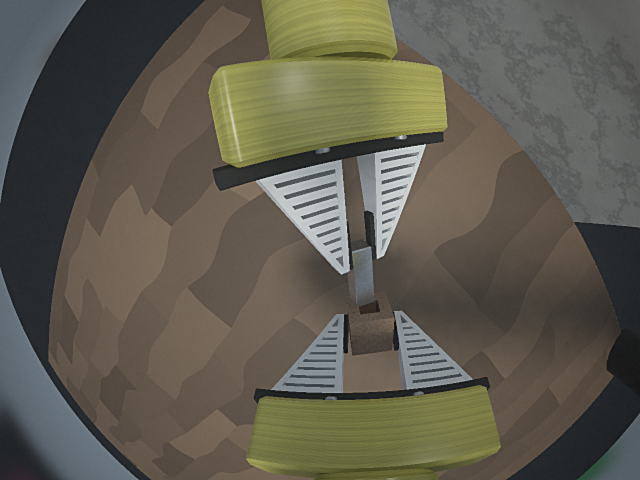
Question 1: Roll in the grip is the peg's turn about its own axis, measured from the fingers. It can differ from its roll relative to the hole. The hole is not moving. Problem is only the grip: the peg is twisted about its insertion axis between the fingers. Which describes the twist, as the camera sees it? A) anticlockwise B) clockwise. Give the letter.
B
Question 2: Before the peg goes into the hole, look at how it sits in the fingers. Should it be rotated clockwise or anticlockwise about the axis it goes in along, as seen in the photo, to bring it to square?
It should be rotated anticlockwise.
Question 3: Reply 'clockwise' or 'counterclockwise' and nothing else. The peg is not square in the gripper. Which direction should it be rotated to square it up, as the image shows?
counterclockwise
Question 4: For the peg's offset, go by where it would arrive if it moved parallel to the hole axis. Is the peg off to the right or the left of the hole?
It's off to the left.
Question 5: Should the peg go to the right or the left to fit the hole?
It should go to the right.
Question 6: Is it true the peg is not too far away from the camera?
No
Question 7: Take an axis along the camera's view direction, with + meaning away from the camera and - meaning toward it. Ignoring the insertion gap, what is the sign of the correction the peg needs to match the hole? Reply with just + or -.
-
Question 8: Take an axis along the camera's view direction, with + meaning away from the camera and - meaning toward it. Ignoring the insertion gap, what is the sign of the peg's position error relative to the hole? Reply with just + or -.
+
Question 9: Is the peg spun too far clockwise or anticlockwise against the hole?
anticlockwise
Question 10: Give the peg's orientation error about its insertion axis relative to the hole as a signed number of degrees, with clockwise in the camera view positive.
-15°
